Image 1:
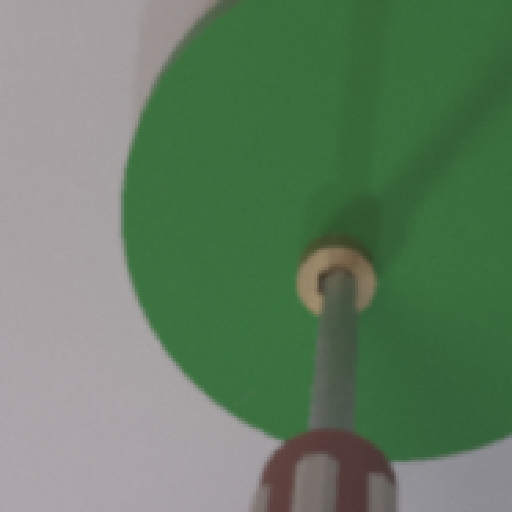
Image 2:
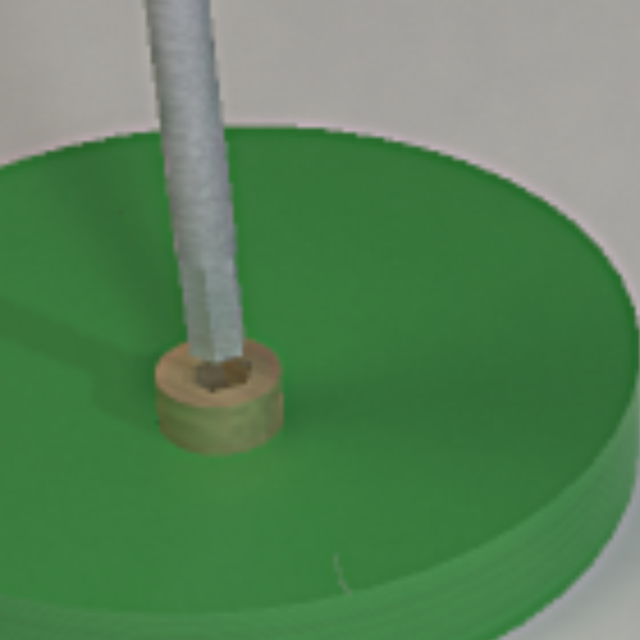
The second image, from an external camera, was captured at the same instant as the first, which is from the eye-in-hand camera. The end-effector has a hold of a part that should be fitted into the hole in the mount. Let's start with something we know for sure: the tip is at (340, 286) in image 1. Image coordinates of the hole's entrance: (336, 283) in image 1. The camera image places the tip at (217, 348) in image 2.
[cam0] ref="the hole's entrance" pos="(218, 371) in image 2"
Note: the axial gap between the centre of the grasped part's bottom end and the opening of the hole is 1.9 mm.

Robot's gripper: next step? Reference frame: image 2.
Tilt the part's back end 2° right, pivoting on its tip. Roll it 6° clockwise, as seen from its back end. Move the part 0.7 mm to the near side. Then slide it straight in.
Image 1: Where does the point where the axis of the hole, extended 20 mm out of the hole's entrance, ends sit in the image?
(336, 348)
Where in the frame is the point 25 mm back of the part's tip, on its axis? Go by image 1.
(336, 366)
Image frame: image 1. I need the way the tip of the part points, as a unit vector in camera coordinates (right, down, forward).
[-0.01, -0.32, 0.95]
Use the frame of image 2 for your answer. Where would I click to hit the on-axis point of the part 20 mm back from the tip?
(194, 147)
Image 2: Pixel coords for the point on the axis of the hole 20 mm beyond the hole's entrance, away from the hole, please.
(203, 170)
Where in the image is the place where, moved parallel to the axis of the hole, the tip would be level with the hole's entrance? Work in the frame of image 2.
(218, 366)
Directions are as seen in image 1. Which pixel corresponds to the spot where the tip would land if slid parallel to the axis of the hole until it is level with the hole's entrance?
(340, 281)
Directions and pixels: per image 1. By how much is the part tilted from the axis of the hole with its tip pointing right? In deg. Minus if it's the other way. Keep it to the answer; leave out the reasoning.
1
